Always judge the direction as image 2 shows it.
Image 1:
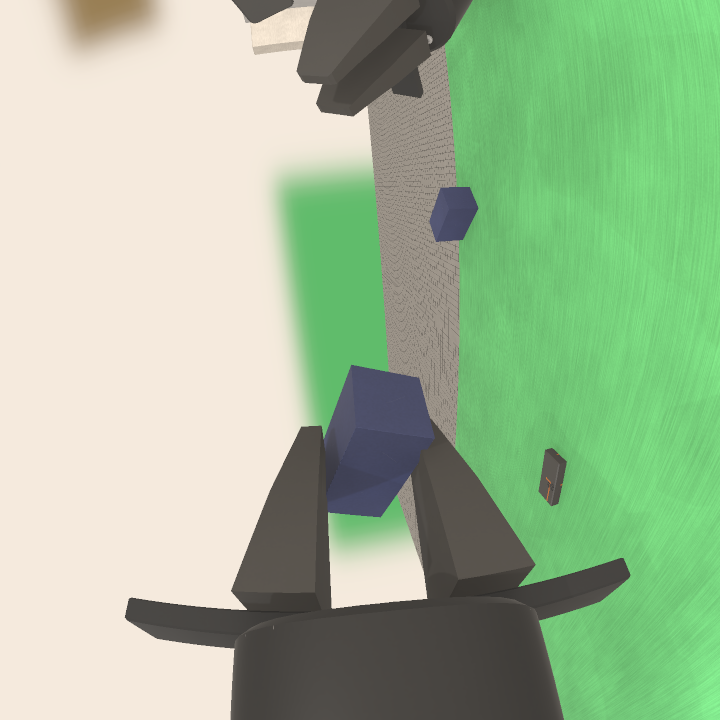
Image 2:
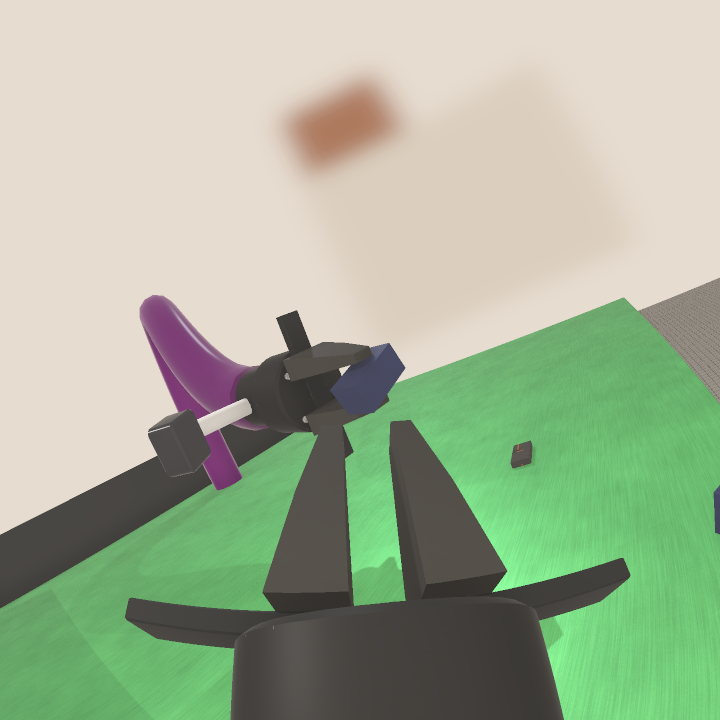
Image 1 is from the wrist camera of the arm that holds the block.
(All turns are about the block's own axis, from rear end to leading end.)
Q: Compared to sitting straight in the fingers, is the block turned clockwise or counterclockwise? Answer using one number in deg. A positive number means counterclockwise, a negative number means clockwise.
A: 18
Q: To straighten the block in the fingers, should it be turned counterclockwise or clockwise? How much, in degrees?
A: Clockwise, 18°
